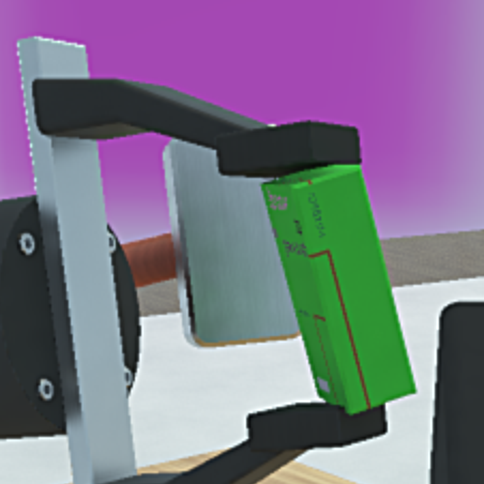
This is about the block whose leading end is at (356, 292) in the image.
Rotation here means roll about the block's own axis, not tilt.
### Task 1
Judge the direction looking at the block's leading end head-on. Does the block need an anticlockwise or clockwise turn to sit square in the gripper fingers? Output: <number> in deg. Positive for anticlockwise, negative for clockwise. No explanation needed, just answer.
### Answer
-11
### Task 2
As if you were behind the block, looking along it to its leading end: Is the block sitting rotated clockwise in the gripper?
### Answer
yes
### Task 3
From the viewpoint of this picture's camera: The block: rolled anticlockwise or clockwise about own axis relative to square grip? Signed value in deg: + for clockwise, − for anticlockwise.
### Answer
-11
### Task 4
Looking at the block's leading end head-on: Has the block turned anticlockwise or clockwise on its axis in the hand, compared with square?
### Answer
anticlockwise
